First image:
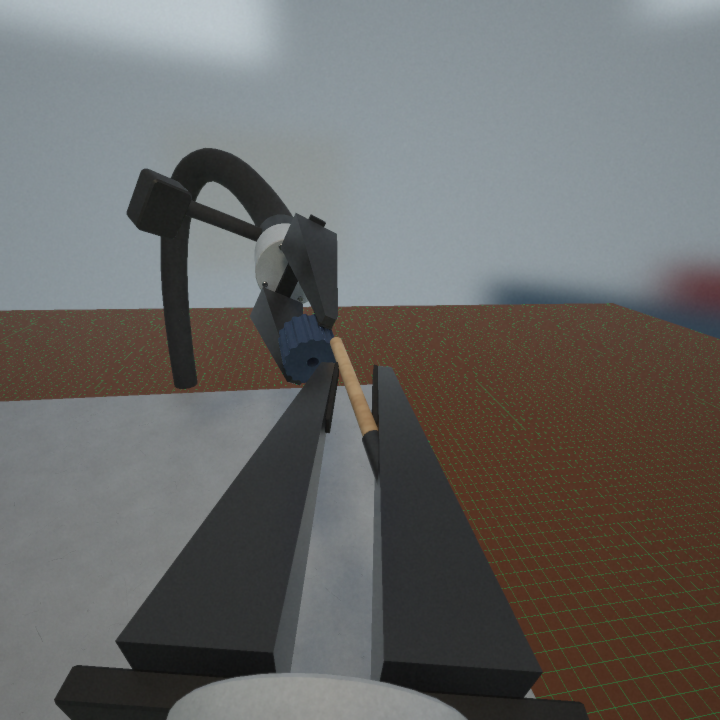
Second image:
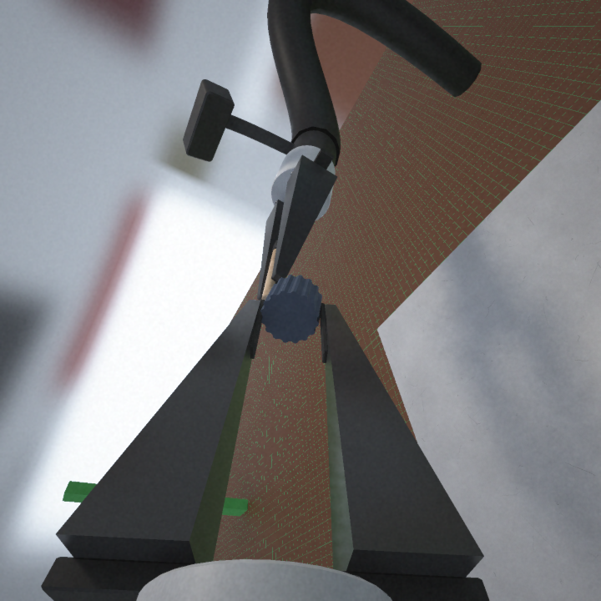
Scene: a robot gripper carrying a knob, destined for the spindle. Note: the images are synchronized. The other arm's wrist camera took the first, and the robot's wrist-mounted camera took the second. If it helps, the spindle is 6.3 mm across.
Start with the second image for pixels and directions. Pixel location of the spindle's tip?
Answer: [266, 299]

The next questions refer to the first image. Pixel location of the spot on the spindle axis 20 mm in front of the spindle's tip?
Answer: [329, 324]

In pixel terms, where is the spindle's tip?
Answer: [335, 341]

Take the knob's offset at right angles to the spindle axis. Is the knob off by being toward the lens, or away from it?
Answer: Away from the lens, 10.6 mm.

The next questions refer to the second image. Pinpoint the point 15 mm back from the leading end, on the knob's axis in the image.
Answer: [291, 310]

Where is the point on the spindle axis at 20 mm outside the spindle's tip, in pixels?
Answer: [262, 318]

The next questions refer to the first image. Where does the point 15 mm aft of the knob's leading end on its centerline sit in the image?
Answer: [307, 345]

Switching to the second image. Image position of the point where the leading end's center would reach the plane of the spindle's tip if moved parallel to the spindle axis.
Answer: [296, 295]

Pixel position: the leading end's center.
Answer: [295, 299]

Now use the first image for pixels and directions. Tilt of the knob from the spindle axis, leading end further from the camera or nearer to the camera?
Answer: Further

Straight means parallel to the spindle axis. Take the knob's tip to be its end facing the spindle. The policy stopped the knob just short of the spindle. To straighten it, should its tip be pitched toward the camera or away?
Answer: Its tip should be pitched toward the camera.

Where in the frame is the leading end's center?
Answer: [312, 362]

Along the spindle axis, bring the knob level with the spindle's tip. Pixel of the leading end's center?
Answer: [313, 366]

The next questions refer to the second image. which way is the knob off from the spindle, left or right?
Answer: right

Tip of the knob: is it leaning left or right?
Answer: Right.

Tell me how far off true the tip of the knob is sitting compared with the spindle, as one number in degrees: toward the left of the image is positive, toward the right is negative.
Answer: -7°
